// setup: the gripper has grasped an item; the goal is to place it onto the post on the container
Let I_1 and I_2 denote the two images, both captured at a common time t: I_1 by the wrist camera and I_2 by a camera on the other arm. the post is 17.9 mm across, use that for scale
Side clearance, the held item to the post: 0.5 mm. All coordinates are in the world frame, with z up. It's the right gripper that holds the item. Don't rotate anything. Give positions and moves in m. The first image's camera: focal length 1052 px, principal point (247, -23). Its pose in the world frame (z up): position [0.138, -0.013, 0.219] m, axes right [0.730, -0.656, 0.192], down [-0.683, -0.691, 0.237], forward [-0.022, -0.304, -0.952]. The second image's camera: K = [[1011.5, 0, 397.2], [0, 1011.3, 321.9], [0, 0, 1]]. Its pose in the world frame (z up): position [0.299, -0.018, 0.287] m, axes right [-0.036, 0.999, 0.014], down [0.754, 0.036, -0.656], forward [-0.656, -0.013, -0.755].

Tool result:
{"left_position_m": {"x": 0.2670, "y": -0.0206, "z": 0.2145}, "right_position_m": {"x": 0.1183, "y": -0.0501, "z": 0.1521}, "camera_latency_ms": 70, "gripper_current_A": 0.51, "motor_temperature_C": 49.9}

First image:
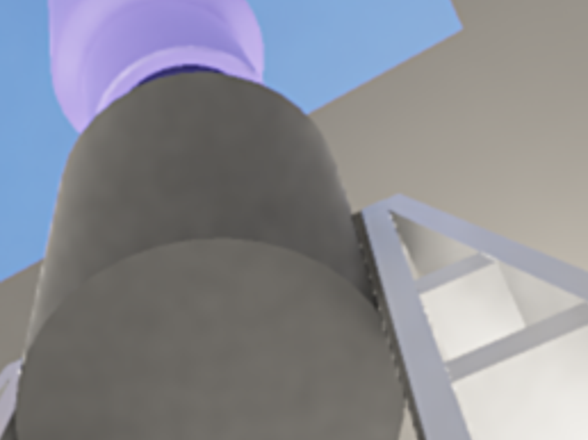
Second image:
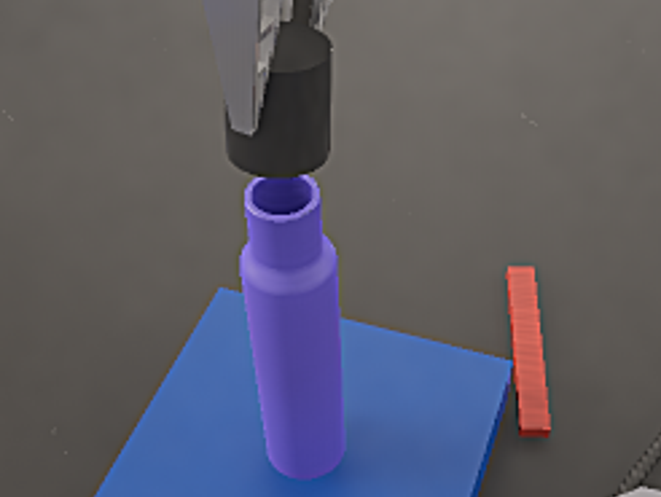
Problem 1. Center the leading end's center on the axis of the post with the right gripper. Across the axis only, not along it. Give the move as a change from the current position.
{"x": 0.0008, "y": 0.0001, "z": 0.0000}
